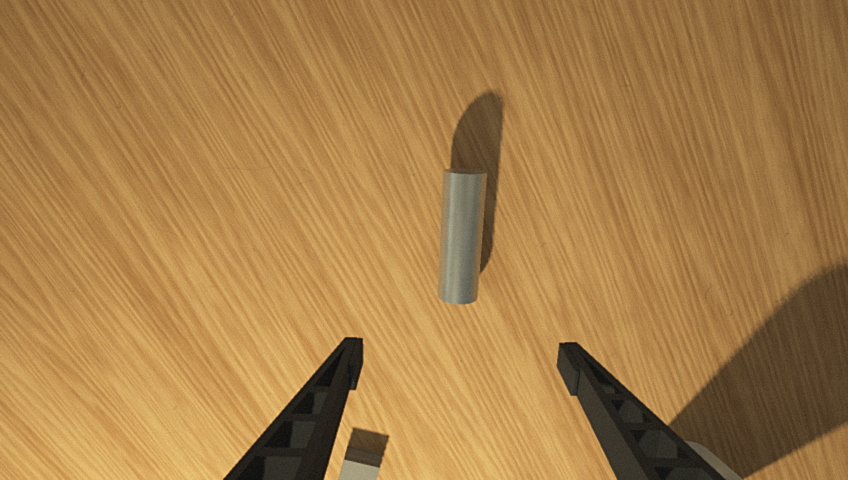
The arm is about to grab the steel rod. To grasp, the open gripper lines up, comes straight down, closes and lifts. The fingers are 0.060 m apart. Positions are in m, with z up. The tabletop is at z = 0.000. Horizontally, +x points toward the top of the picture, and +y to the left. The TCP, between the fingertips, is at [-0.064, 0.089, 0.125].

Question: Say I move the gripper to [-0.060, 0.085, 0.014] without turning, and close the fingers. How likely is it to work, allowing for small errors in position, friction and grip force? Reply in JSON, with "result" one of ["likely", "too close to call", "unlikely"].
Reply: {"result": "too close to call"}
